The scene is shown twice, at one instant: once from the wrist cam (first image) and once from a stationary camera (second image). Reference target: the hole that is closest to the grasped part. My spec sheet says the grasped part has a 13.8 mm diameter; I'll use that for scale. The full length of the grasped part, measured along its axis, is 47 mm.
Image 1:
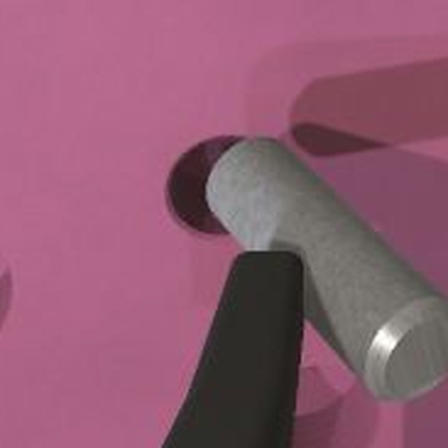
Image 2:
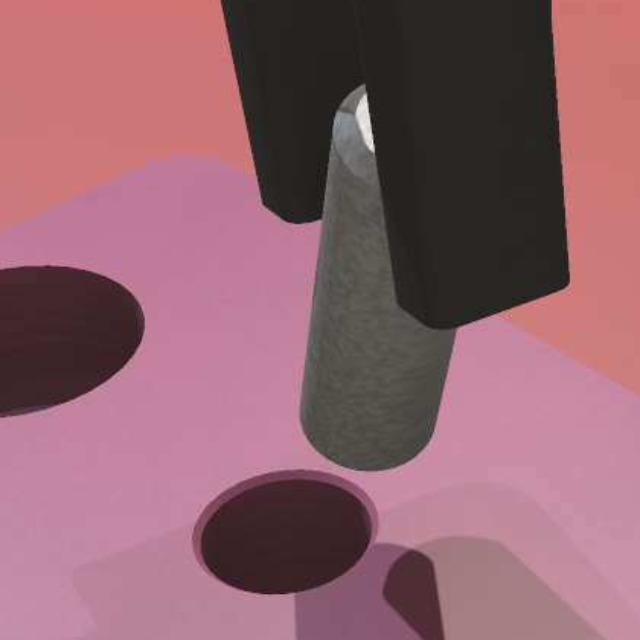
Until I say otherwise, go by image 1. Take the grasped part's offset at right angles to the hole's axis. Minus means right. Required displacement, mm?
2.9 mm
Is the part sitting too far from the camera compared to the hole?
No
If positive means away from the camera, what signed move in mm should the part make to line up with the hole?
+8.8 mm
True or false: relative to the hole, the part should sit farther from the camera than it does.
True
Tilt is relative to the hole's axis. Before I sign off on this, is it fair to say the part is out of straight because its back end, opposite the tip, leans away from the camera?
Yes
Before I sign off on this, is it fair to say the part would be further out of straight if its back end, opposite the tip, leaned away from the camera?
Yes
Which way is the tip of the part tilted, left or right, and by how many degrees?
Left, 21 degrees
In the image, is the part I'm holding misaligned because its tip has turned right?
No
